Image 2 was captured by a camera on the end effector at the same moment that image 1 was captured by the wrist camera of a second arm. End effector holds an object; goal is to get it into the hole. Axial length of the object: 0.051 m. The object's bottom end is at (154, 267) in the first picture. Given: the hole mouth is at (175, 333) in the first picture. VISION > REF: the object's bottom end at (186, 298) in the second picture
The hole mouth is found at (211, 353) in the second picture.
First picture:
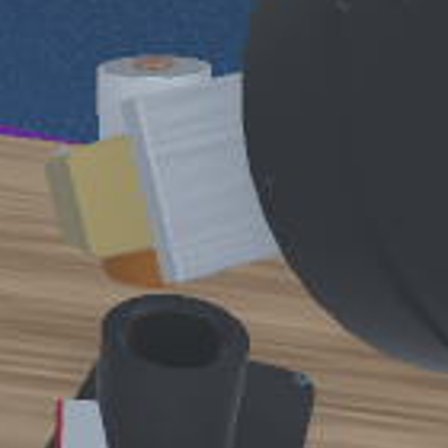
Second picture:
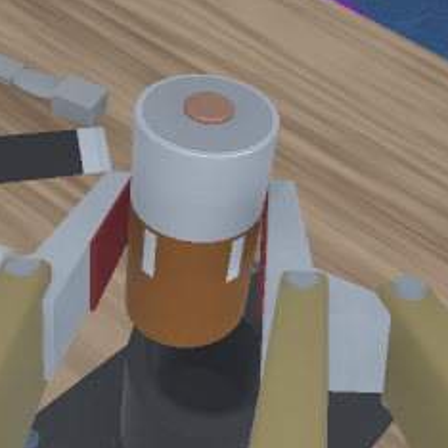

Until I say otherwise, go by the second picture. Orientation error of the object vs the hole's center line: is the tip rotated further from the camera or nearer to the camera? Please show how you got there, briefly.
Tip at (186, 298)
50 mm back along its center line: (208, 110)
If it were straight, that would be at (215, 141)
The difference has a component of 31.7 px further from the camera
At about 4.03 px/mm, that's 31.7 / 4.03 = 7.9 mm
Its top leans asin(7.9 / 50) = 9° that way, so its tip points nearer to the camera
Answer: nearer
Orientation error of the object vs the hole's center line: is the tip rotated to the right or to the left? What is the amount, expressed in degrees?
3° right
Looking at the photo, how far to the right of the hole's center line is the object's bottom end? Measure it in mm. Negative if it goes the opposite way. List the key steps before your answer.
Tip at (186, 298), hole at (211, 353)
Gap along the axis ≈ 21.4 mm
Pushed straight in, it lands at (177, 346)
Its miss has a component of 35.0 px to the left
Scale that way ≈ 4.2 px/mm
Offset = 35.0 / 4.2 = 8.3 mm
Answer: -8.3
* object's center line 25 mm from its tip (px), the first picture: (154, 171)
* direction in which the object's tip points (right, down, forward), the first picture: [0.02, 0.91, 0.42]
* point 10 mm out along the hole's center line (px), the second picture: (216, 332)
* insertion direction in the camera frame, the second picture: [-0.21, 0.72, 0.67]
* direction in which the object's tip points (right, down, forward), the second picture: [-0.17, 0.82, 0.54]
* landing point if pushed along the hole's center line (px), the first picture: (146, 337)
